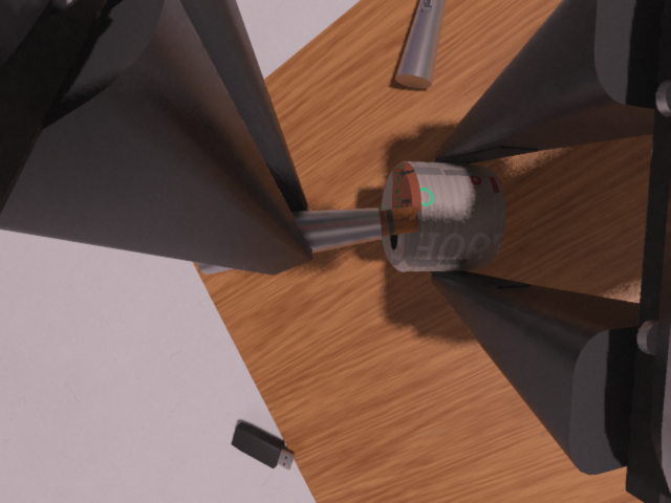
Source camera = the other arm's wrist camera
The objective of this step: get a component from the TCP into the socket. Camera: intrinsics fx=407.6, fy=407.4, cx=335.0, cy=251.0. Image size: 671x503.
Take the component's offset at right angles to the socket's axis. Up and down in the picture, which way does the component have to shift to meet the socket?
Down
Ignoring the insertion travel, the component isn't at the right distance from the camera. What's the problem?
It's too close to the camera.
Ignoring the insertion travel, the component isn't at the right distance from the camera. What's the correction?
Move it farther from the camera.
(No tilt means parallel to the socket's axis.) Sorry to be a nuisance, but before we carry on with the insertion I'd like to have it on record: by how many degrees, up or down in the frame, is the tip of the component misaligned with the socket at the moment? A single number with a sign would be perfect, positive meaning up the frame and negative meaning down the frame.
+7°
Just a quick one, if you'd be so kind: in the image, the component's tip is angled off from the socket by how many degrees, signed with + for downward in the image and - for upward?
-7°
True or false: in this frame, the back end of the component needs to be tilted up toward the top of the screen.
True
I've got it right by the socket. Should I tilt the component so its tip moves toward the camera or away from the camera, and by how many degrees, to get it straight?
Tip away from the camera, 15°
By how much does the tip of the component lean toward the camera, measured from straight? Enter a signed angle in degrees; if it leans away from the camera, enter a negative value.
15°
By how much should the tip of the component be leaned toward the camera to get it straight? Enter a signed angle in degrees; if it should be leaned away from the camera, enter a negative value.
-15°
